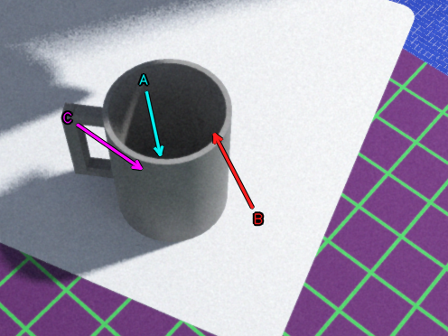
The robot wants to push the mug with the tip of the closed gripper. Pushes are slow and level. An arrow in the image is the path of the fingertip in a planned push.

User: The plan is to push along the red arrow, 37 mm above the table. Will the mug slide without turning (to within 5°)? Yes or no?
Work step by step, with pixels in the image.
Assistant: The push goes from (252, 207) to (214, 134).
In the image, it goes mostly up.
The center of mass is at (161, 158). Projected to the push's height, it's at (161, 164).
The push's line passes right of the center of mass.
Pushing up, right of the center of mass, turns it counterclockwise.
Answer: No
